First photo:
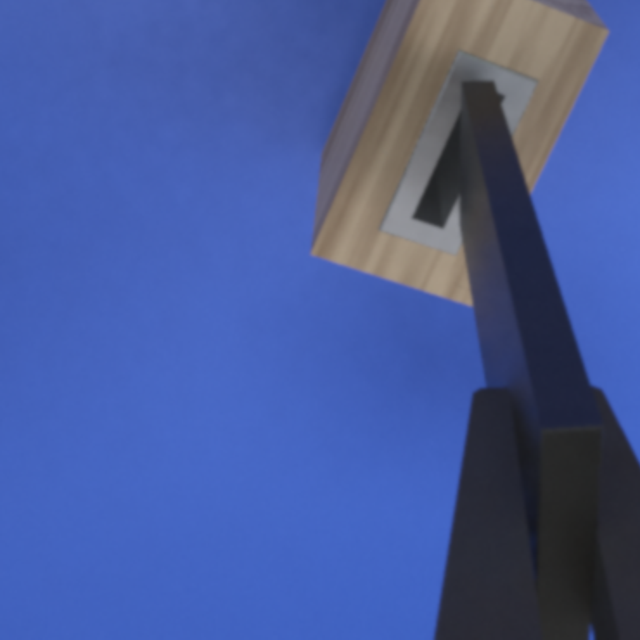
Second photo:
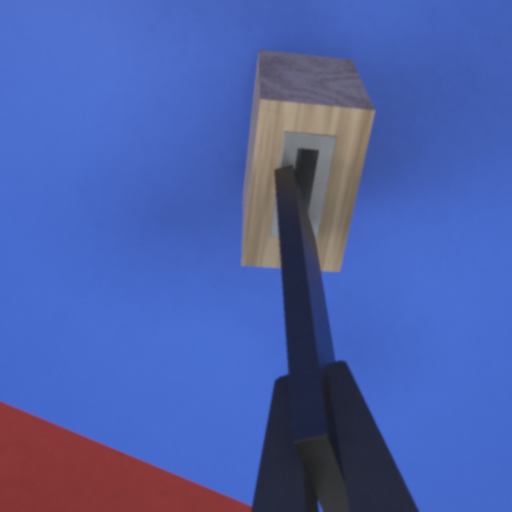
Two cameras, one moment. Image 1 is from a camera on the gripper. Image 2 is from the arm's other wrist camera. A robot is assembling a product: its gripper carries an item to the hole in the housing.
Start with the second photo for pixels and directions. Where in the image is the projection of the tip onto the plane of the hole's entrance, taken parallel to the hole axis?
(294, 198)

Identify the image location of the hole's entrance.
(302, 189)

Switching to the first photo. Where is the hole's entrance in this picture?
(457, 157)

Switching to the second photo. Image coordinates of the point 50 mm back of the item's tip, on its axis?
(309, 316)

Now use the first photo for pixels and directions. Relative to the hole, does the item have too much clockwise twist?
No.

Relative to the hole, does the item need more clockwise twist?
Yes.

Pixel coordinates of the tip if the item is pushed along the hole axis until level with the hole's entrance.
(474, 145)

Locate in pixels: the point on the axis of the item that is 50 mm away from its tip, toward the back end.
(510, 305)

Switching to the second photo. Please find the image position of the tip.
(295, 204)

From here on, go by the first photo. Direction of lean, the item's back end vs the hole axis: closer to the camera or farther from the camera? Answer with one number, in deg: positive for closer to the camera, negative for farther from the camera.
0

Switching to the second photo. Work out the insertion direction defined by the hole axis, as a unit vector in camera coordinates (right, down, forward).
[-0.06, -0.49, 0.87]

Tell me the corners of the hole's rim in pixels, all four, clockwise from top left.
(297, 147), (319, 149), (305, 228), (285, 226)

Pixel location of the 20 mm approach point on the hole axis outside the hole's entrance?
(307, 225)

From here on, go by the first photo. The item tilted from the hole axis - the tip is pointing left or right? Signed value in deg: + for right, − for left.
0

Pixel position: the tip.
(476, 153)

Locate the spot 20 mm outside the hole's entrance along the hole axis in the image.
(467, 207)

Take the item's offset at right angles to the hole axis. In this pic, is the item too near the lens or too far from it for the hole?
Too near

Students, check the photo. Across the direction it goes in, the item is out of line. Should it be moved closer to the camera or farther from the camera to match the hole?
Farther

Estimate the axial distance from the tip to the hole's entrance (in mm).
3.7 mm

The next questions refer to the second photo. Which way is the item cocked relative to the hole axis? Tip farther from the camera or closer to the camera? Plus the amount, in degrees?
0°

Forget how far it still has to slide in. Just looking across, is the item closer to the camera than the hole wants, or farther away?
farther away
